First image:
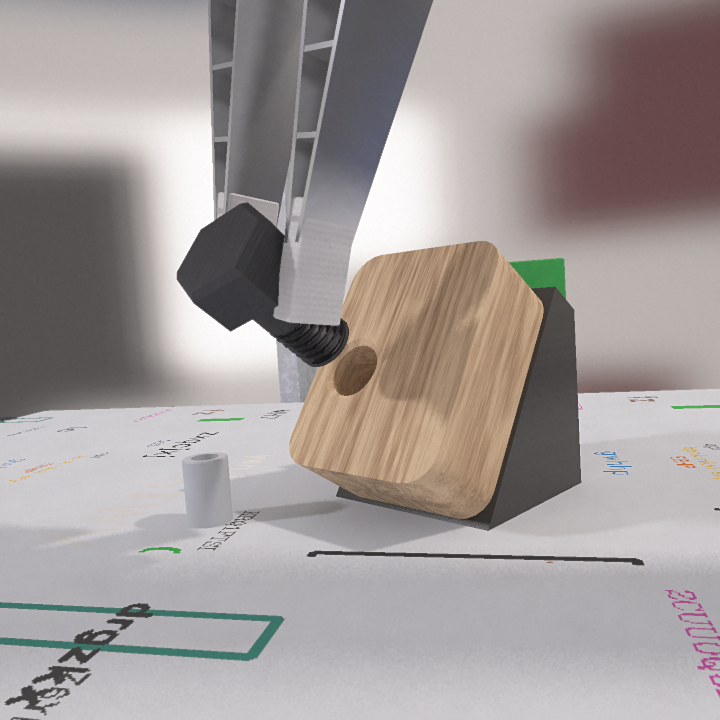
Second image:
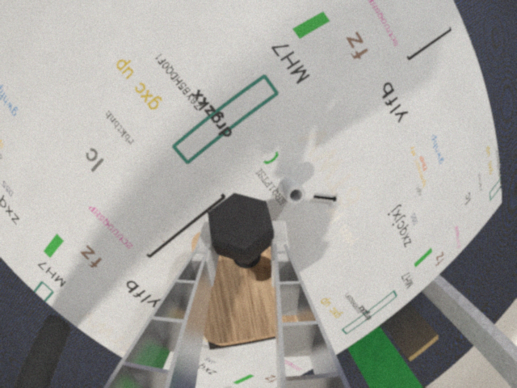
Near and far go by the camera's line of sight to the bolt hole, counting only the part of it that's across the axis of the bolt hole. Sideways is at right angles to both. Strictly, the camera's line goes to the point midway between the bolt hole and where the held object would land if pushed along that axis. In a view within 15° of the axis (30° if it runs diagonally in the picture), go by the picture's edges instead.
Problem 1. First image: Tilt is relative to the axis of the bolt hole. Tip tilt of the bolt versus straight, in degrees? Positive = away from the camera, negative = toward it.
+3°

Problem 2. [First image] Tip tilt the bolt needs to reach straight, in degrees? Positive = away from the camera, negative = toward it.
-3°

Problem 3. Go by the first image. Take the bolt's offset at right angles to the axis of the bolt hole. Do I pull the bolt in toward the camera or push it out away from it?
Push it out away from the camera, 10 mm.

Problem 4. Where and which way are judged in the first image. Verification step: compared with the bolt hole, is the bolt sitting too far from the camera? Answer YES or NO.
NO

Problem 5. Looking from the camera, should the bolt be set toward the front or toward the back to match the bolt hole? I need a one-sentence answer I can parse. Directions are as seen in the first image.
It should be set toward the back.

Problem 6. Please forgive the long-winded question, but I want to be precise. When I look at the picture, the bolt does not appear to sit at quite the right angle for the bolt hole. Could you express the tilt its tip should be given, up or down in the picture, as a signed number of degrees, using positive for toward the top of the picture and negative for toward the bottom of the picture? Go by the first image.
+4°

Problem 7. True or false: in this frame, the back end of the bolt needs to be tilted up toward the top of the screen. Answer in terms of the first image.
False
